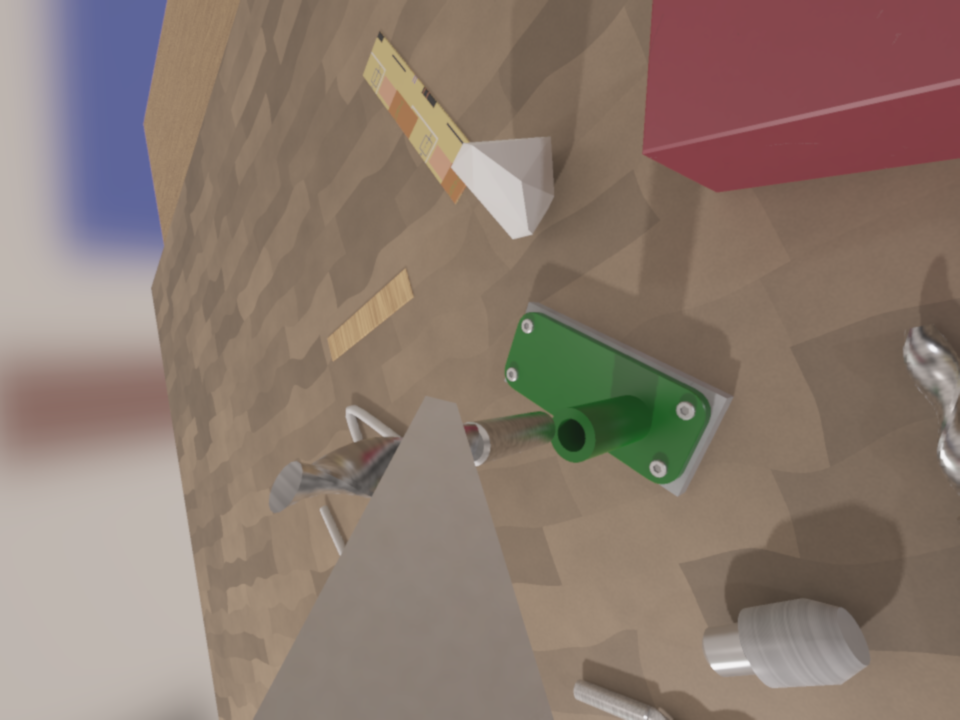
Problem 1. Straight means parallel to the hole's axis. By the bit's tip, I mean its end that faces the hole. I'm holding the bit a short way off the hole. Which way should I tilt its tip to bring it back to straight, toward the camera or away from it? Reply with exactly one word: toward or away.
toward
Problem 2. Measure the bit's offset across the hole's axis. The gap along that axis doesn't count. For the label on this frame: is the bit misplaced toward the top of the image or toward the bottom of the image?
Top
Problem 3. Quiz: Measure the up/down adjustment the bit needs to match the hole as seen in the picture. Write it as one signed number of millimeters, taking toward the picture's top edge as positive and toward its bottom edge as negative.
-3.8 mm
